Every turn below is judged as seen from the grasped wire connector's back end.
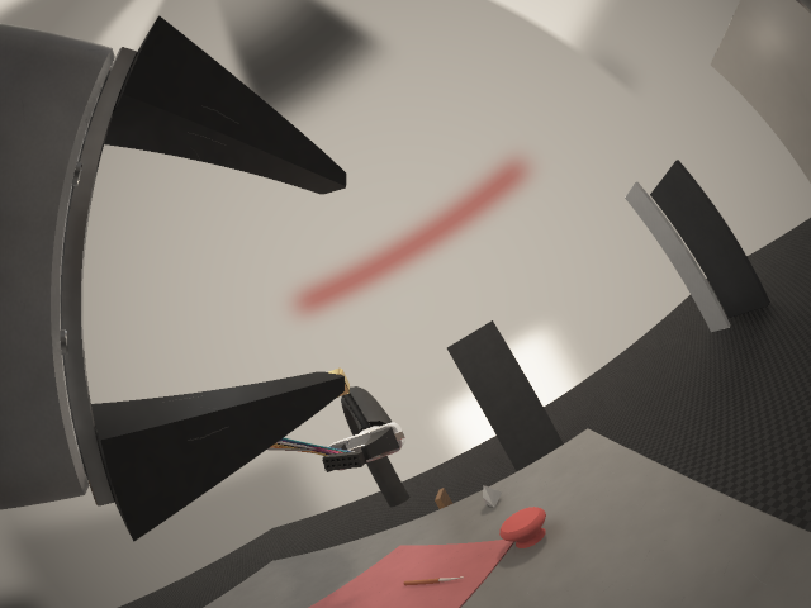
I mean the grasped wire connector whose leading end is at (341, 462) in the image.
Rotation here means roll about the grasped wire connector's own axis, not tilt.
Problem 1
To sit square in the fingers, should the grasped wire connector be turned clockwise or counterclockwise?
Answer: Clockwise
